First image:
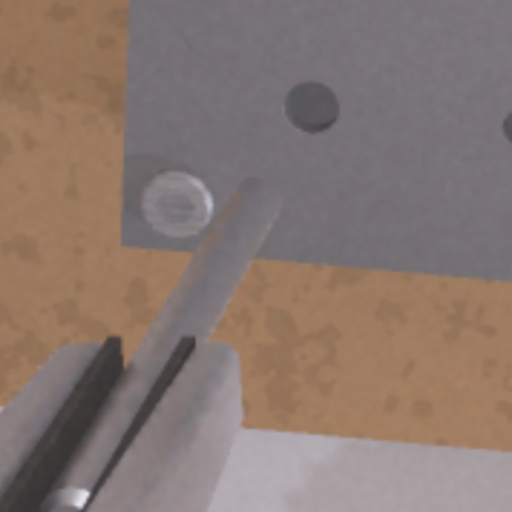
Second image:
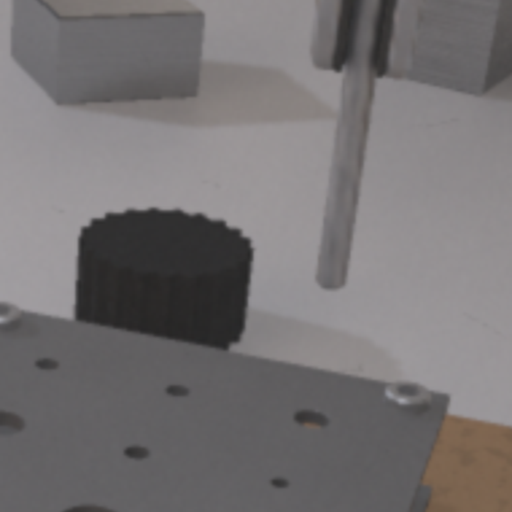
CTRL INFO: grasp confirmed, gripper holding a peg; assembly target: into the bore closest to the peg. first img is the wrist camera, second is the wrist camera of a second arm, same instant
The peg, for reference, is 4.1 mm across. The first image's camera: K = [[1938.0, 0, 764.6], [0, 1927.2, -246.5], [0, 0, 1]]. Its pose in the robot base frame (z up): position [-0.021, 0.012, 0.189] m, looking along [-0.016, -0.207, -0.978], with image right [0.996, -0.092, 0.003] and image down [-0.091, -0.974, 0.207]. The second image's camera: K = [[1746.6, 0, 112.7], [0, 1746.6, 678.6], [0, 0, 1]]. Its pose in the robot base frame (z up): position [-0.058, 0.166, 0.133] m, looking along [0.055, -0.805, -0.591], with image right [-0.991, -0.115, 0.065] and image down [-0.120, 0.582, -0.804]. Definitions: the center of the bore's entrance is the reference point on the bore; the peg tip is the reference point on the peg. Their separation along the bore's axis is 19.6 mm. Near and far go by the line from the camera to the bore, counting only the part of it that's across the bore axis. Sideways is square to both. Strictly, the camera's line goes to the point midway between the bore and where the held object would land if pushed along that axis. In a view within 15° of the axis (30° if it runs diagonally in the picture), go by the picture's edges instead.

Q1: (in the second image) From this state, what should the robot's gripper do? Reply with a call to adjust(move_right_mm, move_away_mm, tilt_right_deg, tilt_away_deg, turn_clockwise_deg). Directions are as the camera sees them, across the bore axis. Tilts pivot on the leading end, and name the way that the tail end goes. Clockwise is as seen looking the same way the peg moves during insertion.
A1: adjust(0.2, 0.3, 0, 0, 0)
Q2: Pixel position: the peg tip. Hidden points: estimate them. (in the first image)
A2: [258, 196]
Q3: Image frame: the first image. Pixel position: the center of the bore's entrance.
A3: [310, 108]
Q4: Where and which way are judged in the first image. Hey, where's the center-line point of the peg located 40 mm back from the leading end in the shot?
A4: [97, 475]
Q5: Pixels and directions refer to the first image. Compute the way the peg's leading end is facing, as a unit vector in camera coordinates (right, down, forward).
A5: [-0.01, -0.21, 0.98]
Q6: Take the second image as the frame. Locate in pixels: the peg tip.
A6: [330, 285]
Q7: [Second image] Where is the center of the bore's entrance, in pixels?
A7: [312, 418]
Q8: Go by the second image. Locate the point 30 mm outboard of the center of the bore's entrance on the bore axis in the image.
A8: [343, 209]
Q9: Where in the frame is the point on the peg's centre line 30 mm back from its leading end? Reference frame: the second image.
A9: [363, 53]
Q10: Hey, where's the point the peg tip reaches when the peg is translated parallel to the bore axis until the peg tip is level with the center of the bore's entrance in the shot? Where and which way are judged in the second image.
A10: [310, 419]
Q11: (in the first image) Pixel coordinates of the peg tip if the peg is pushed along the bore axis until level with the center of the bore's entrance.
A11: [312, 105]
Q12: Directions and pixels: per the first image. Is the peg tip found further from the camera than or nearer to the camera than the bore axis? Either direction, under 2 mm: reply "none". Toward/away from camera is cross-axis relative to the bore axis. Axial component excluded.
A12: none
